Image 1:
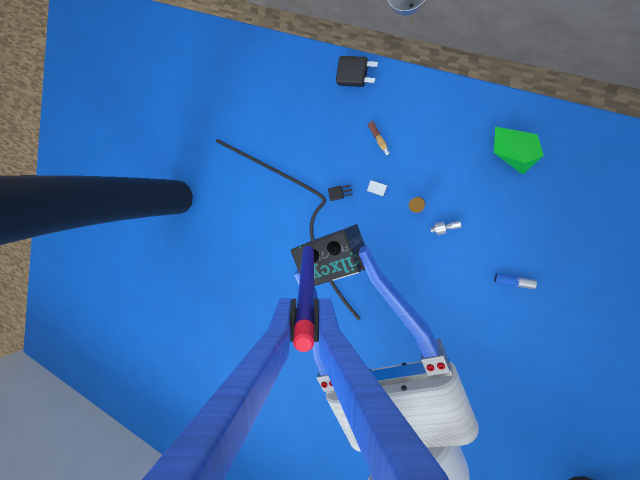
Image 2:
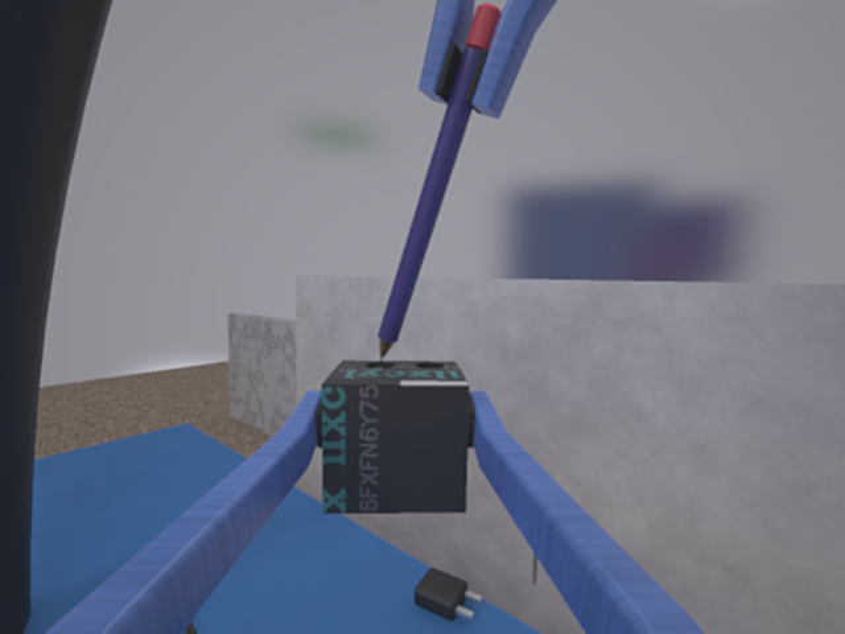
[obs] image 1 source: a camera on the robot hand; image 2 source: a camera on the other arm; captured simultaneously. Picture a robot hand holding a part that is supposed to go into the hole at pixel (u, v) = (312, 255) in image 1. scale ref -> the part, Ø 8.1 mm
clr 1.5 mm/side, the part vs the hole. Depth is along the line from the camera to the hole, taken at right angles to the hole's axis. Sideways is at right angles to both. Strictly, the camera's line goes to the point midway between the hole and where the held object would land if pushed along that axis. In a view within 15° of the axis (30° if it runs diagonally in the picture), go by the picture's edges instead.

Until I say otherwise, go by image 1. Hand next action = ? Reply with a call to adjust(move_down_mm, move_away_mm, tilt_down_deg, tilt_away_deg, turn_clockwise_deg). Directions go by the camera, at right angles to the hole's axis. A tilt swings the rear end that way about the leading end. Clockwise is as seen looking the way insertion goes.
adjust(7.3, 0.4, -16, 15, 0)
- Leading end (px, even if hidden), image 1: (308, 246)
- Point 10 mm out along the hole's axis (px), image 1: (307, 258)
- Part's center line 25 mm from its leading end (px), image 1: (307, 258)
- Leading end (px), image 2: (380, 360)
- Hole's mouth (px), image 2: (380, 365)
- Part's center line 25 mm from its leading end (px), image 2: (398, 302)
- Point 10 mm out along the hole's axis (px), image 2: (380, 338)
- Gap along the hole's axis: 0.0003 m
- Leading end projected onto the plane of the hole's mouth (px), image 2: (380, 361)
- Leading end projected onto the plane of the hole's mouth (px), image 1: (308, 246)
